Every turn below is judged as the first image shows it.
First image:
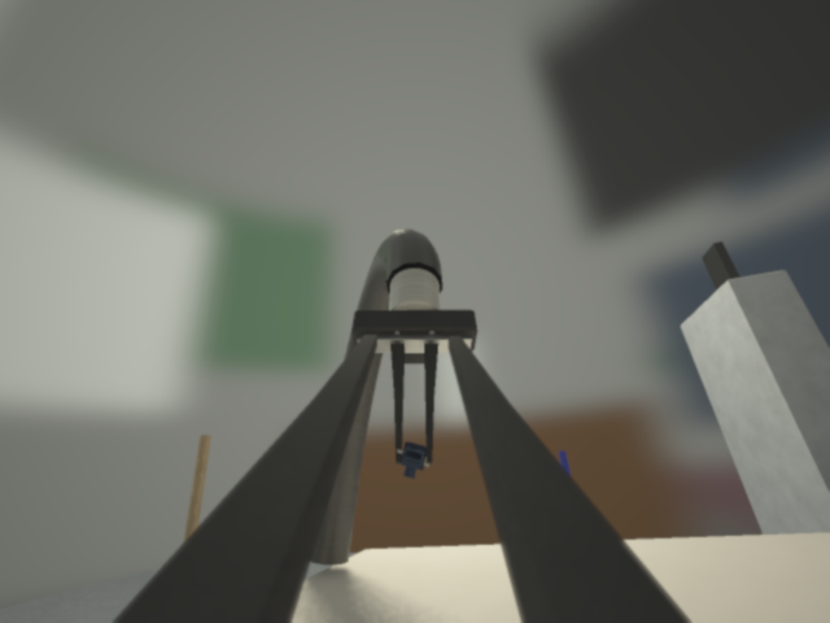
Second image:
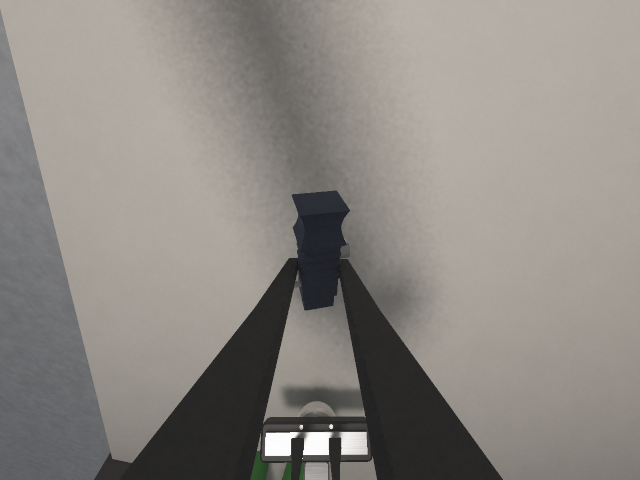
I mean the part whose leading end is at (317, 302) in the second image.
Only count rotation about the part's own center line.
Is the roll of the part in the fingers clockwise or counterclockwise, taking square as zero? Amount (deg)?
clockwise, 14°

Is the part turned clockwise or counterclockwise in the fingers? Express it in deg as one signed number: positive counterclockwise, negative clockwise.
-14
